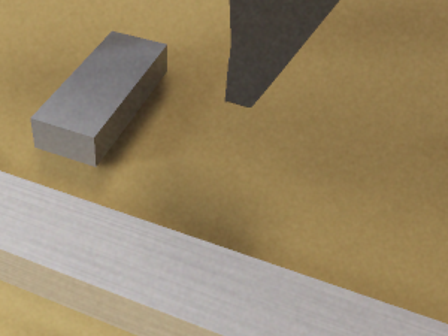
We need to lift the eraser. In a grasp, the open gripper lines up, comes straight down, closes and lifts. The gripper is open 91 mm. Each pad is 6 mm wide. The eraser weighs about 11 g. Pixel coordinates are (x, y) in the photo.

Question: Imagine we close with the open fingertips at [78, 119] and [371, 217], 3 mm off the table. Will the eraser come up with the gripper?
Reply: No
